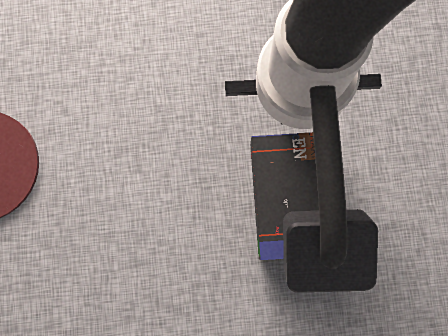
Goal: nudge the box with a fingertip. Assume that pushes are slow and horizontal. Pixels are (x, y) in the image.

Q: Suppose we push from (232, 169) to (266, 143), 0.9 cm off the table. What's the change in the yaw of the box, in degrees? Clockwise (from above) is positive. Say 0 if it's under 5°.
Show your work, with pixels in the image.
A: In the image, it goes mostly right.
The center of mass is at (294, 196).
The push's line passes above the center of mass.
Pushing right, above the center of mass, turns it clockwise.
Answer: 20
